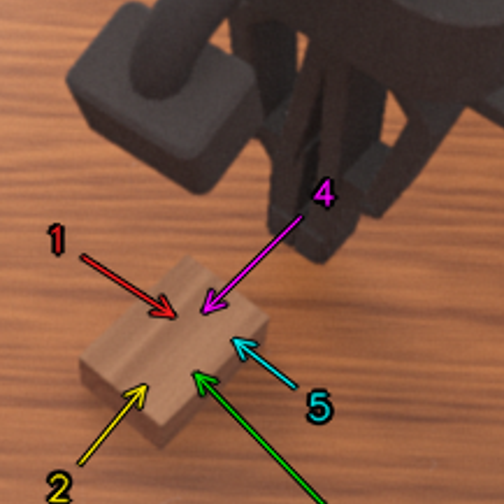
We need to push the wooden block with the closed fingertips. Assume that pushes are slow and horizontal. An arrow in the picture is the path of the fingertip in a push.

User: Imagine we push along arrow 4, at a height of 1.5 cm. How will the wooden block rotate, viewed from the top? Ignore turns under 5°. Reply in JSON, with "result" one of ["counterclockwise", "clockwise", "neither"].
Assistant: {"result": "neither"}
